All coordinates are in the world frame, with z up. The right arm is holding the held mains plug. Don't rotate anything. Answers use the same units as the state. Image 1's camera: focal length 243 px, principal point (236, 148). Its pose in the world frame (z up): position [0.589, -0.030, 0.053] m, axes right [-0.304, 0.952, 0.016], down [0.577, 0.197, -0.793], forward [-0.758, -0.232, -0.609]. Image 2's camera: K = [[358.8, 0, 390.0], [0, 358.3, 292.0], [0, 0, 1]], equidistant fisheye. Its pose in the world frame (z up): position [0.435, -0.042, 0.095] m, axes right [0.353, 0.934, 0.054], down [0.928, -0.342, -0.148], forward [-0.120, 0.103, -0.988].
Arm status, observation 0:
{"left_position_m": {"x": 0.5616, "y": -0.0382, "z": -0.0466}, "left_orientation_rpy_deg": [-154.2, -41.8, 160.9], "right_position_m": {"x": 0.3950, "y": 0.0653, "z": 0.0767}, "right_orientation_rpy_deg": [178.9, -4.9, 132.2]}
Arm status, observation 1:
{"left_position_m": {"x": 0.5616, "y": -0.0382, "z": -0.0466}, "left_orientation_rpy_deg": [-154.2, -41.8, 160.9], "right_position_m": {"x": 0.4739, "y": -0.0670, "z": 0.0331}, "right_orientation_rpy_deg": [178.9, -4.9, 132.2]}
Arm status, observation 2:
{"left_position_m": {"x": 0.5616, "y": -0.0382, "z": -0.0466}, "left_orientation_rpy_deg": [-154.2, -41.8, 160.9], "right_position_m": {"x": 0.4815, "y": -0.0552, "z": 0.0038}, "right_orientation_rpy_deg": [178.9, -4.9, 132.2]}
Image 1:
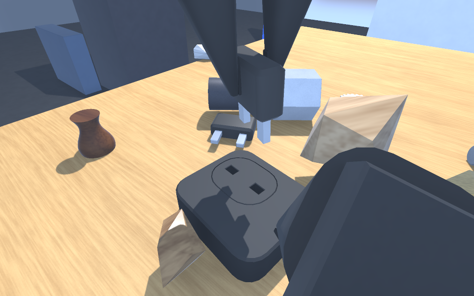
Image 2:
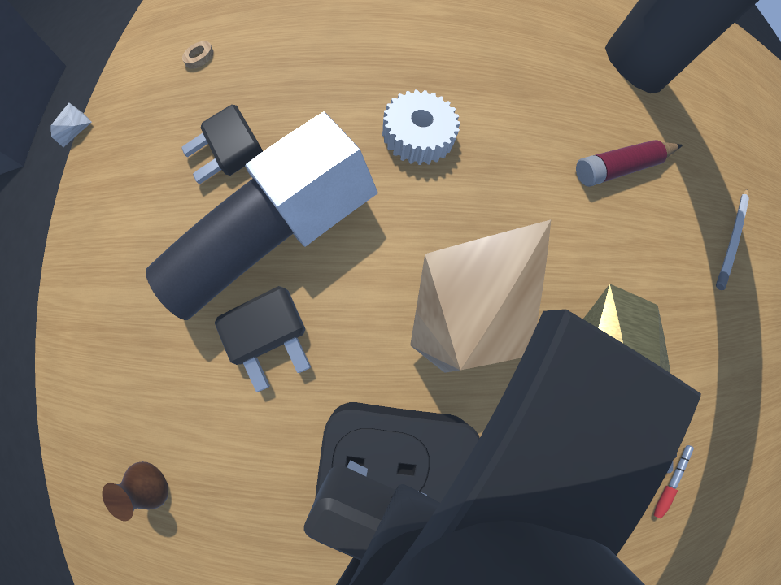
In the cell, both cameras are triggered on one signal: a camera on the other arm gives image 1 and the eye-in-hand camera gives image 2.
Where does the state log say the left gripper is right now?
{"x": 0.5616, "y": -0.0382, "z": -0.0466}
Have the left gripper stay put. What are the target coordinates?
{"x": 0.5616, "y": -0.0382, "z": -0.0466}
